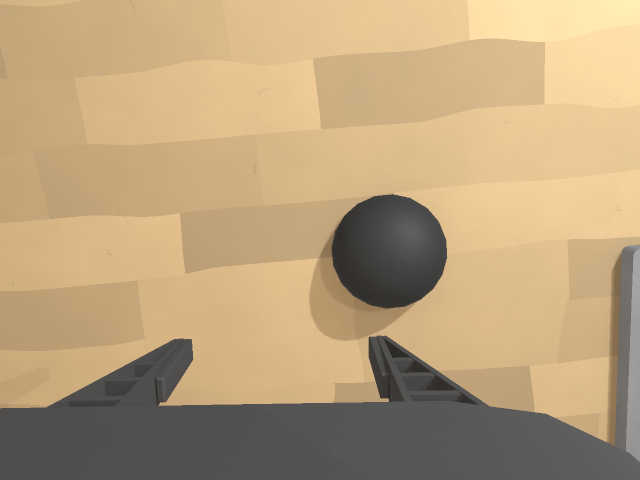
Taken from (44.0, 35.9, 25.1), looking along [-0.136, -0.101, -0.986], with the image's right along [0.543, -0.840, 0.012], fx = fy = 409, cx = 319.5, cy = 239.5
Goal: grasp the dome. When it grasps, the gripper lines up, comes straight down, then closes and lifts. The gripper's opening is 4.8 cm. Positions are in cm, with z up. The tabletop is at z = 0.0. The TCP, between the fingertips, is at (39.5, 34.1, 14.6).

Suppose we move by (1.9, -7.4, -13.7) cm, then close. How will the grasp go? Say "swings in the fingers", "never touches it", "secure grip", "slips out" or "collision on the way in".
collision on the way in
